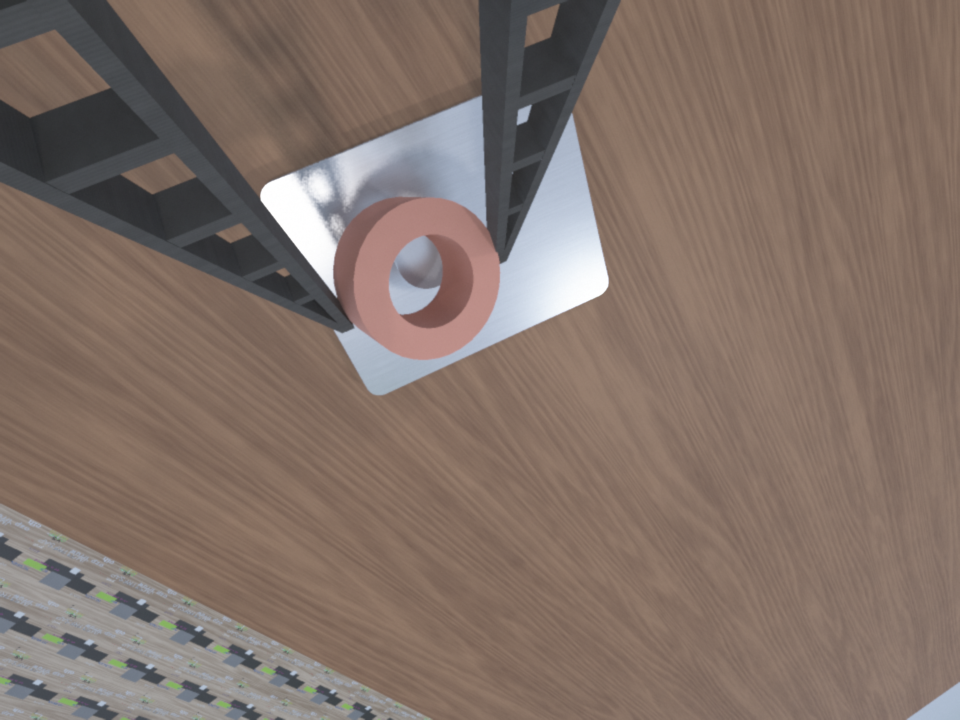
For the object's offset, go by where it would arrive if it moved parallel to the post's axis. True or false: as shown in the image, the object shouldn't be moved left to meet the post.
True
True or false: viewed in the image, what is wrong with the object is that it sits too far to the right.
False
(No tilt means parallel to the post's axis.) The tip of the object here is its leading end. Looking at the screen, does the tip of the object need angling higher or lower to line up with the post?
Higher
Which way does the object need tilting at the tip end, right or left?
Right
